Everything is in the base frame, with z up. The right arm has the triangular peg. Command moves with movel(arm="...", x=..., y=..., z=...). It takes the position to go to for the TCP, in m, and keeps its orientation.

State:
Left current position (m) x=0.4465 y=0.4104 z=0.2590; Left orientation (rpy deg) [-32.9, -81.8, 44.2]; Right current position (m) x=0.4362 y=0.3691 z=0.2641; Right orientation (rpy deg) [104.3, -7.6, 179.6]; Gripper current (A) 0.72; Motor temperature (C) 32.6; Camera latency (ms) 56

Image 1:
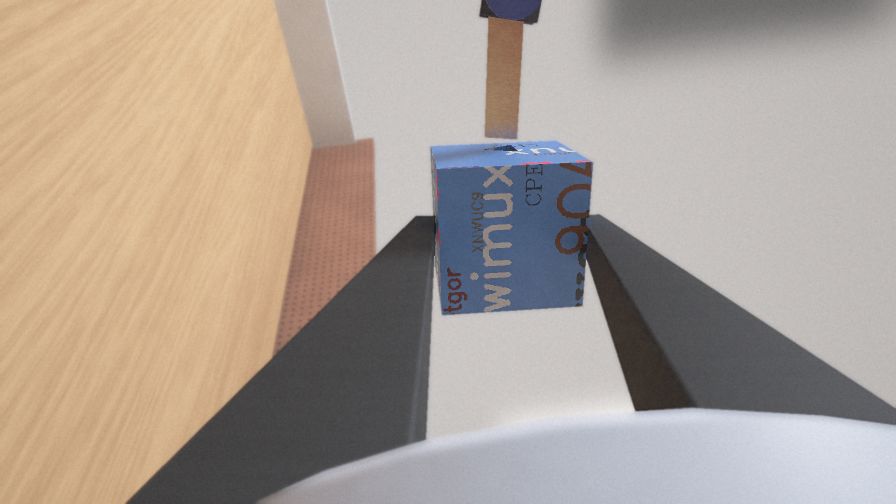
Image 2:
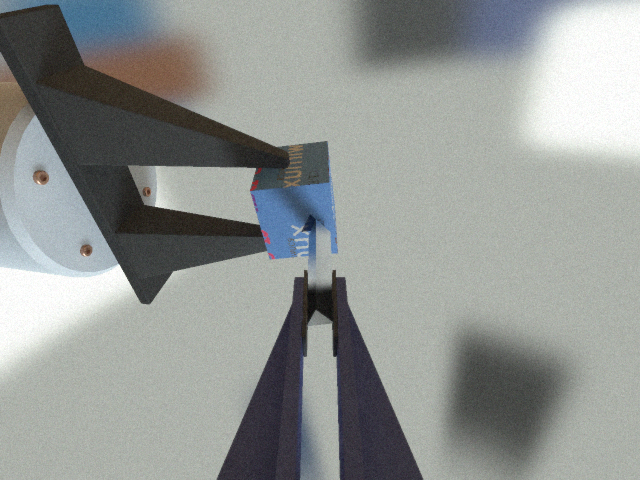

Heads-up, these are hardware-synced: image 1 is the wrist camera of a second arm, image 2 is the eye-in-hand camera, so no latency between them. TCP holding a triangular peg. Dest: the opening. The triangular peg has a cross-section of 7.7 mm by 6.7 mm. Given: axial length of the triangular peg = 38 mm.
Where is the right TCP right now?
x=0.4362 y=0.3691 z=0.2641
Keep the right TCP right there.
movel(arm="right", x=0.4362, y=0.3691, z=0.2641)
